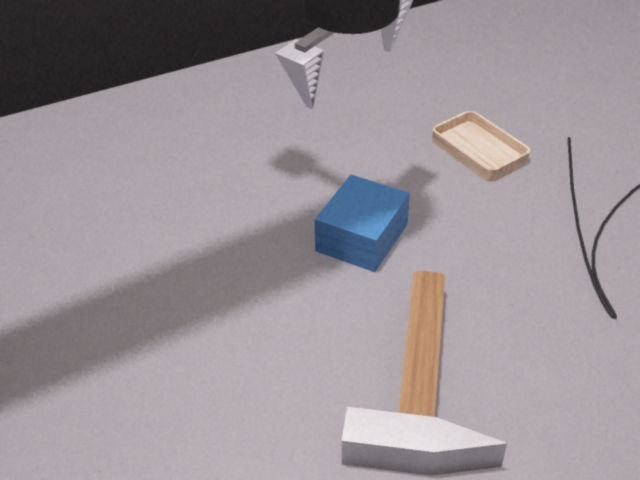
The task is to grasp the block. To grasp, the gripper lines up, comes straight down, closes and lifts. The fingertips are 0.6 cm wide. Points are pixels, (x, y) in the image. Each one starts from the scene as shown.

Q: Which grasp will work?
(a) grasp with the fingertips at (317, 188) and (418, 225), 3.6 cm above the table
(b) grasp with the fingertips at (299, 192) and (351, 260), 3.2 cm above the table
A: (a)

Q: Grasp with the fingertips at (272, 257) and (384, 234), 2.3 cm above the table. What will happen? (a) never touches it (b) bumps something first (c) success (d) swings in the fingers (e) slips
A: b

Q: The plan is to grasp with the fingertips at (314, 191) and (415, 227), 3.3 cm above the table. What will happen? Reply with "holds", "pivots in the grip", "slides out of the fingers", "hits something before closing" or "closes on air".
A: holds

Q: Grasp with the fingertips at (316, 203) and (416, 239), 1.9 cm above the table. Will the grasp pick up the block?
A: Yes
